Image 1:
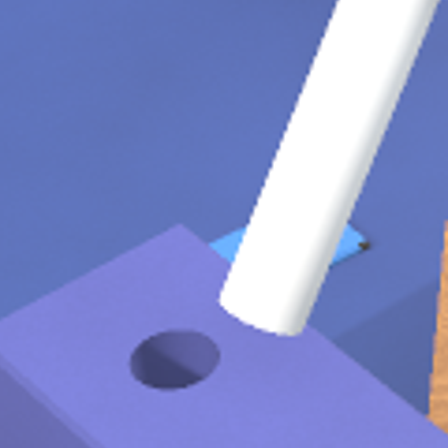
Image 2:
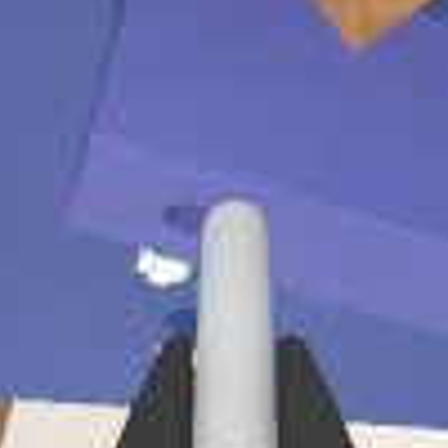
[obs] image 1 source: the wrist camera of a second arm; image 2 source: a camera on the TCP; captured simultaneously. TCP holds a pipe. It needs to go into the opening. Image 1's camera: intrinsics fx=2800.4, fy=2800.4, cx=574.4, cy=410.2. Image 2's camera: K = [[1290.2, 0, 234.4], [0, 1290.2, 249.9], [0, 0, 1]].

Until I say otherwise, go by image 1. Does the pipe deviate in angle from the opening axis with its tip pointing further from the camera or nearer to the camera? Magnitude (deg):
Nearer, 20°

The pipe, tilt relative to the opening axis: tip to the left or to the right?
Left
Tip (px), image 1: [261, 314]
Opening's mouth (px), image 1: [174, 359]
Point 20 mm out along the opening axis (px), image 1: [151, 231]
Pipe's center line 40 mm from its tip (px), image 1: [384, 10]
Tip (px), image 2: [234, 230]
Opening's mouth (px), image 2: [194, 220]
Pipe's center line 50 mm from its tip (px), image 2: [234, 399]
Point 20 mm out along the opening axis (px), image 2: [171, 322]
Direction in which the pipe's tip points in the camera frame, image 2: [0.00, -0.46, 0.89]
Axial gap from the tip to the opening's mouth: 5 mm
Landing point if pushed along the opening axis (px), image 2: [240, 204]
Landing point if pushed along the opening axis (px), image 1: [265, 346]
